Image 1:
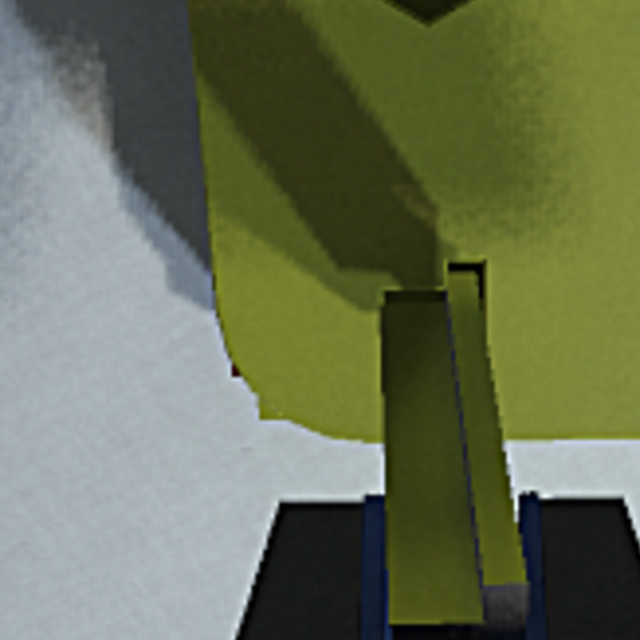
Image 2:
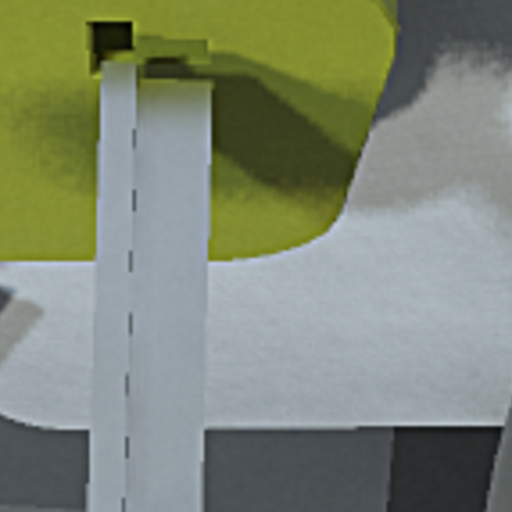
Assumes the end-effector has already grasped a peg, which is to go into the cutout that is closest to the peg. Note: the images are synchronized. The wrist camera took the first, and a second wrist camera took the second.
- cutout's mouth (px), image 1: (433, 310)
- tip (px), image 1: (427, 319)
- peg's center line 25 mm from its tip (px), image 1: (437, 424)
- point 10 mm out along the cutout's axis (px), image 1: (434, 348)
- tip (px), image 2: (157, 88)
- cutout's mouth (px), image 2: (150, 51)
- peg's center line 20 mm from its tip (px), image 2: (151, 298)
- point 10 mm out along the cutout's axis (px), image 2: (150, 156)
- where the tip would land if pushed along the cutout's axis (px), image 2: (157, 53)
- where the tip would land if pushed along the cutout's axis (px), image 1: (427, 307)
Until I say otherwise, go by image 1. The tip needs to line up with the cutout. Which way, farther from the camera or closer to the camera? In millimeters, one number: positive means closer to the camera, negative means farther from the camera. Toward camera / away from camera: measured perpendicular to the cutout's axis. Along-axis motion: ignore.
0
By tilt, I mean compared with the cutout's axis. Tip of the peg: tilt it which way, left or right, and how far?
2° to the right
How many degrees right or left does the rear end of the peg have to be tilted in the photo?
2° left.
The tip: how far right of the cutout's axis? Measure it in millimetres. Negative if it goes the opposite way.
-1
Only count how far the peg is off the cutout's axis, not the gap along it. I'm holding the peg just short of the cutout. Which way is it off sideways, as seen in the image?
Left.
